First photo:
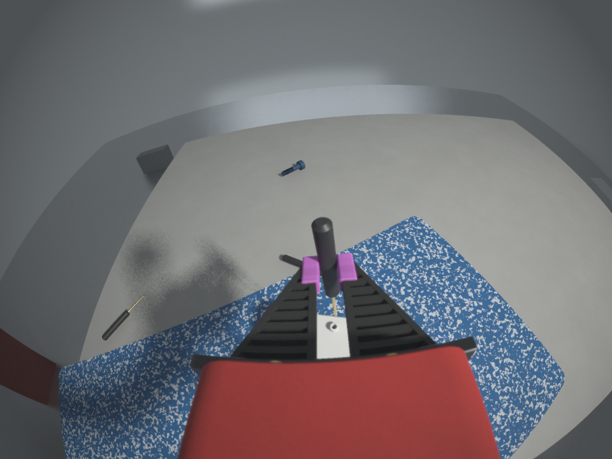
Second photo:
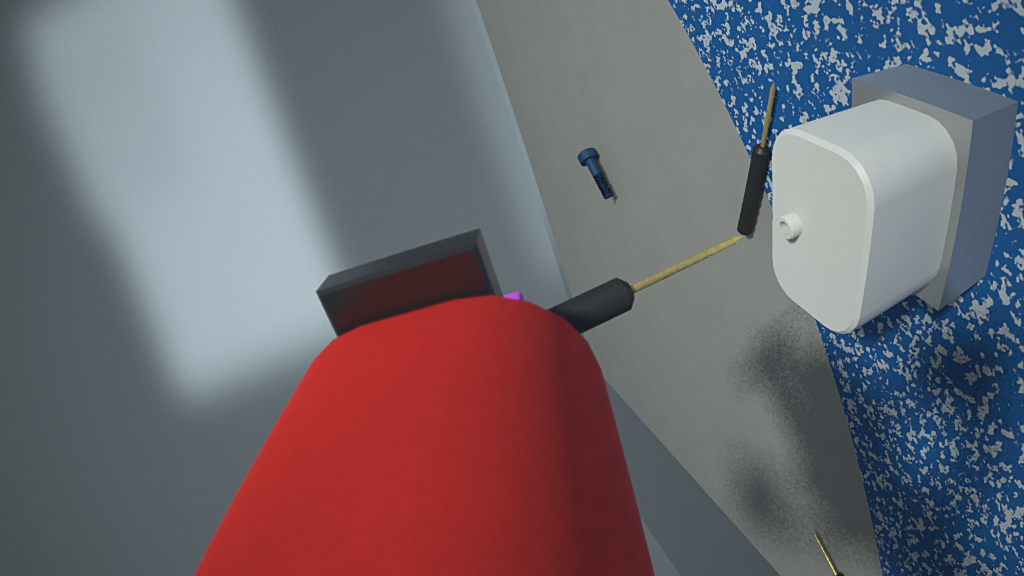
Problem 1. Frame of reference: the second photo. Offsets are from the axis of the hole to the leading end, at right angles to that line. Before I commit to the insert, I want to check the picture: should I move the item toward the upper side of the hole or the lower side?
Move it toward the lower side in the picture.
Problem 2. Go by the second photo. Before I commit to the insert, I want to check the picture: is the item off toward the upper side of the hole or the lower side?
It's off toward the upper side in the picture.
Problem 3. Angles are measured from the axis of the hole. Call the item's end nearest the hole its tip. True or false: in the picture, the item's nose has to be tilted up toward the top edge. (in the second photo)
False
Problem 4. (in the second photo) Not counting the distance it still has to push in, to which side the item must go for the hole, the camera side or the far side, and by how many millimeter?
To the camera side, 2 mm.
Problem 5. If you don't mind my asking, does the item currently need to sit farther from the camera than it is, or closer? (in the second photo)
closer
